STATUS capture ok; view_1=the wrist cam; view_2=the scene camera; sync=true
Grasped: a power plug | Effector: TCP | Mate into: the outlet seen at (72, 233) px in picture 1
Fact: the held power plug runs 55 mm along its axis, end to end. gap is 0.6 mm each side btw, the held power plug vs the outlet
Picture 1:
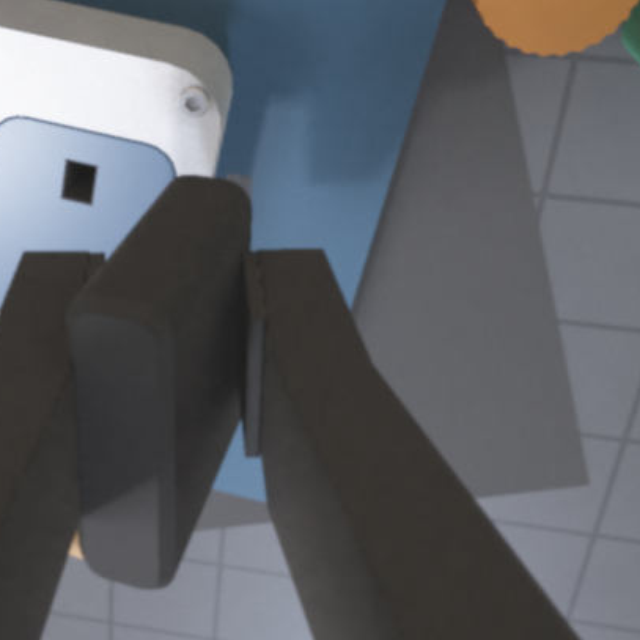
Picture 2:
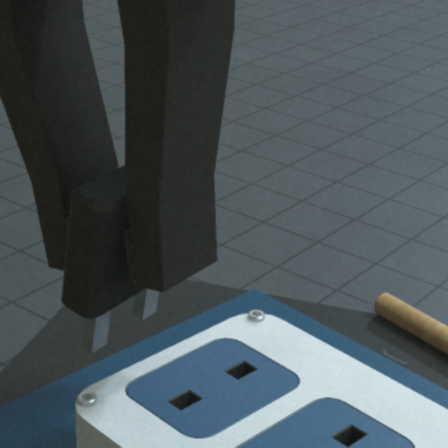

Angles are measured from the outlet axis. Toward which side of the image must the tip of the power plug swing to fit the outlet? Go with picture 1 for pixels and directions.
Left
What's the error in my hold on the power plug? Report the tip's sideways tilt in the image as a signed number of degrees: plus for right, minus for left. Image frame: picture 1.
10°
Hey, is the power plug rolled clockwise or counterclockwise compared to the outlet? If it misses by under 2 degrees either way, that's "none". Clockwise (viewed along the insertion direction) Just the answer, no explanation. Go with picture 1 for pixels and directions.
counterclockwise
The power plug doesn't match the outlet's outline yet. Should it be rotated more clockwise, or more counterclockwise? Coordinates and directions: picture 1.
It should be rotated more clockwise.
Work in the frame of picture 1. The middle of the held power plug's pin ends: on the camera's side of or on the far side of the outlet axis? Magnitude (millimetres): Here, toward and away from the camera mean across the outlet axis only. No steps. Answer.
13.8 mm to the camera's side
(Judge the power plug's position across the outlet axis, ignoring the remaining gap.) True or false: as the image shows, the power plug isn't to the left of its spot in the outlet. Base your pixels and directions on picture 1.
True
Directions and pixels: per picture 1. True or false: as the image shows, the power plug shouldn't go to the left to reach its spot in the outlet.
False
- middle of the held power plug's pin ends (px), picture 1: (238, 248)
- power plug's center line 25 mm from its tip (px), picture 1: (194, 326)
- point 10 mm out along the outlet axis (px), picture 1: (57, 261)
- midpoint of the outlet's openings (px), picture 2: (213, 384)
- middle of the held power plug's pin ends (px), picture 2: (119, 330)
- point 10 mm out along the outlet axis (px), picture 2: (214, 355)
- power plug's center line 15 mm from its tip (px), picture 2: (125, 289)
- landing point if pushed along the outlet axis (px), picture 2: (120, 353)
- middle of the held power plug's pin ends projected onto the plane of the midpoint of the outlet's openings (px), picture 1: (243, 225)
